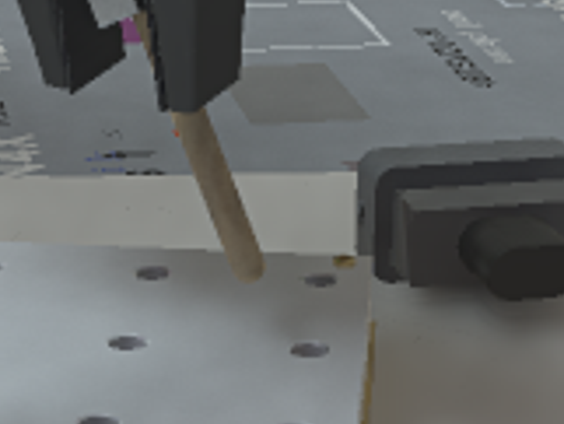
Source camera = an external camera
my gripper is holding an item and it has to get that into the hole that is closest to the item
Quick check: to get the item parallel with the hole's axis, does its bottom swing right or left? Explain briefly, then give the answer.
Bottom at (254, 281)
30 mm back along its center line: (194, 127)
If it were straight, that would be at (256, 122)
The difference has a component of 62.9 px left
At about 5.61 px/mm, that's 62.9 / 5.61 = 11.2 mm
Its top leans asin(11.2 / 30) = 22° that way, so its bottom points right
So: Left
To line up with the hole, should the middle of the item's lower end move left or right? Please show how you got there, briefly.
Bottom at (254, 281), hole at (308, 349)
Gap along the axis ≈ 11.0 mm
Pushed straight in, it lands at (253, 337)
Its miss has a component of 55.1 px left
Scale that way ≈ 5.44 px/mm
Offset = 55.1 / 5.44 = 10.1 mm
So: Right
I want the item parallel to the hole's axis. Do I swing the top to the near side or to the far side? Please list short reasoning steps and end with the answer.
If it were straight, the item would be seen about 69° from end-on
It's seen about 82° from end-on
Its top leans 82 - 69 = 13° to the far side, so its bottom points to the near side
So: Near side
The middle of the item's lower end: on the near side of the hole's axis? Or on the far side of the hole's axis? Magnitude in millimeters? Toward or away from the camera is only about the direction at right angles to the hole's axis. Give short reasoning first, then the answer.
Bottom at (254, 281), hole at (308, 349)
Gap along the axis ≈ 11.0 mm
Pushed straight in, it lands at (253, 337)
Its miss has a component of 11.4 px to the far side
Scale that way ≈ 2.08 px/mm
Offset = 11.4 / 2.08 = 5.5 mm
So: 5.5 mm to the far side
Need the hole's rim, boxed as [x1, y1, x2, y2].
[289, 342, 327, 356]
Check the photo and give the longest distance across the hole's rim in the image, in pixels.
38
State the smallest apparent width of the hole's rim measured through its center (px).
15
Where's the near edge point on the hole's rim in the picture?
(308, 356)
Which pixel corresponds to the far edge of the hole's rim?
(308, 342)
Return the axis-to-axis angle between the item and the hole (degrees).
25
